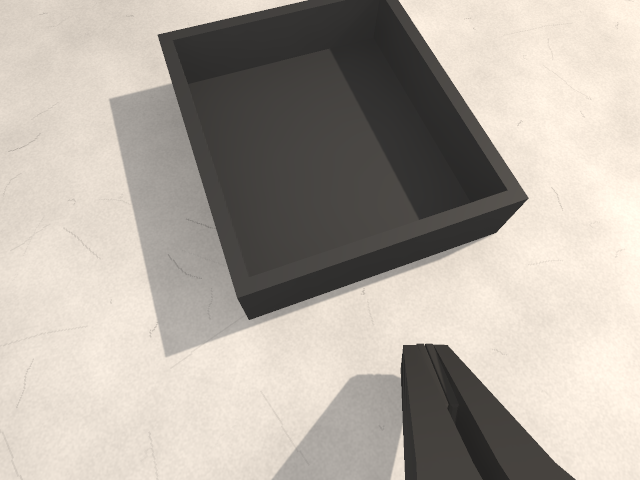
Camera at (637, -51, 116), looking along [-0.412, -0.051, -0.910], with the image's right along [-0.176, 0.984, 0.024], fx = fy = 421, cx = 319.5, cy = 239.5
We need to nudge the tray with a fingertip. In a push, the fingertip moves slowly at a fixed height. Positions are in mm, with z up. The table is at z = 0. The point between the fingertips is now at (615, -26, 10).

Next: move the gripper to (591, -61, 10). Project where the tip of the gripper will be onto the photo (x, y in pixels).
(305, 244)

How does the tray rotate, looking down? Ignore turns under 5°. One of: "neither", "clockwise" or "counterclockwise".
clockwise

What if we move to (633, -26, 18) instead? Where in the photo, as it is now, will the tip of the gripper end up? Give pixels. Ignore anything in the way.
(426, 429)
